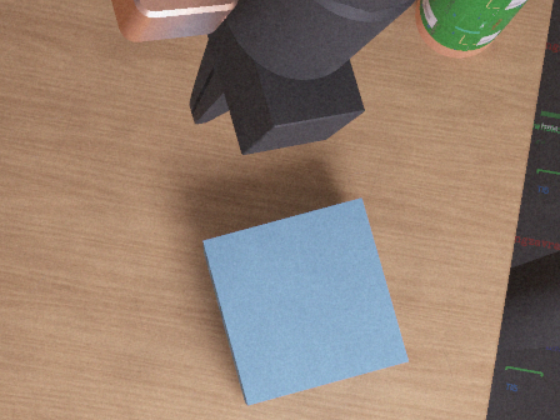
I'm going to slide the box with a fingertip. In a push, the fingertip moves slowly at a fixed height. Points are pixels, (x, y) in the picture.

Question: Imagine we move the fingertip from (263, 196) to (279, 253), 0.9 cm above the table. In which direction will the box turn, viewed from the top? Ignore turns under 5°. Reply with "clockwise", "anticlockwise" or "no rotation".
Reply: no rotation
